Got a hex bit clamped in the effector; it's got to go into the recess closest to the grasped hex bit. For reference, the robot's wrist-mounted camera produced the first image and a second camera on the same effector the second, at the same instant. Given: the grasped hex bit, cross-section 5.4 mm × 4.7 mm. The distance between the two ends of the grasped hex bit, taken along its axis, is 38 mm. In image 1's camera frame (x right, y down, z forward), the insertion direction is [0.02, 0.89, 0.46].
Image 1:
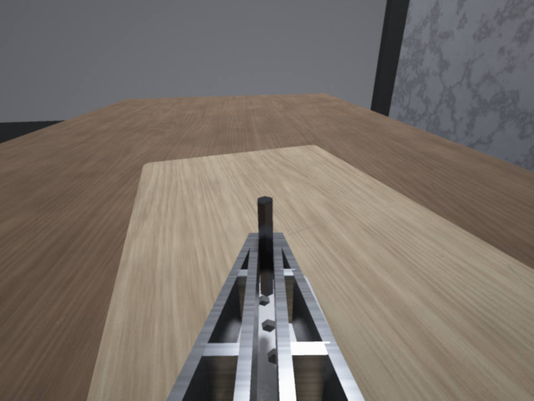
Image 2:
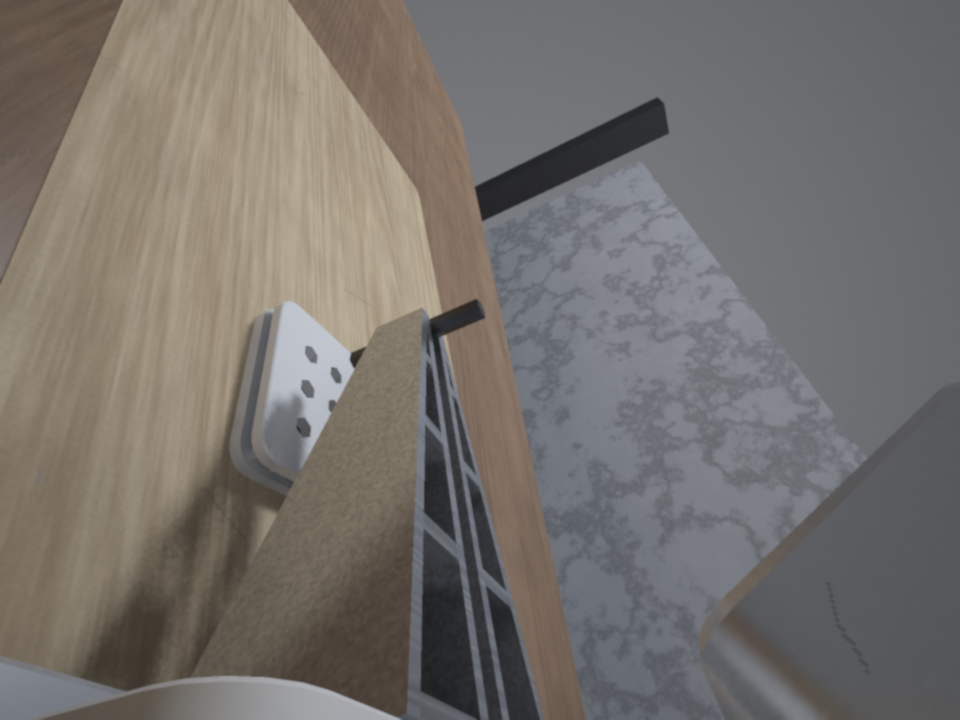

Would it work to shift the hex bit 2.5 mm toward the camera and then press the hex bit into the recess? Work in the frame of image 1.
Not yet. Roll the hex bit 10.0 degrees counterclockwise, as seen from its back end. Then make that move, and guide it straight in.
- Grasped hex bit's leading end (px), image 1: (267, 291)
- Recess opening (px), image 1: (268, 325)
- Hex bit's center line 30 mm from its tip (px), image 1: (265, 222)
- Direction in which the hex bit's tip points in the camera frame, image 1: [0.02, 0.89, 0.46]
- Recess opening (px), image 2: (307, 388)
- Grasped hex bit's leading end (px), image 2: (354, 362)
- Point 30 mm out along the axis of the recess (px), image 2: (402, 349)
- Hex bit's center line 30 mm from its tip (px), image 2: (452, 320)
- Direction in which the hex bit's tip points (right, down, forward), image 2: [-0.90, 0.36, 0.23]
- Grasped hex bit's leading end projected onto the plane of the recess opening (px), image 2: (308, 381)
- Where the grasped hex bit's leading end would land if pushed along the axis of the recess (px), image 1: (267, 320)
